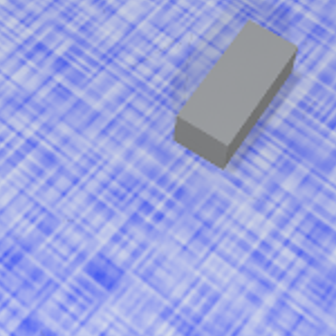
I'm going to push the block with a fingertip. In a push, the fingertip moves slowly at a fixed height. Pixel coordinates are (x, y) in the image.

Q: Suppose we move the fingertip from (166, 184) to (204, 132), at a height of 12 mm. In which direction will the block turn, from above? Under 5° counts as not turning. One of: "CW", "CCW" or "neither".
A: neither
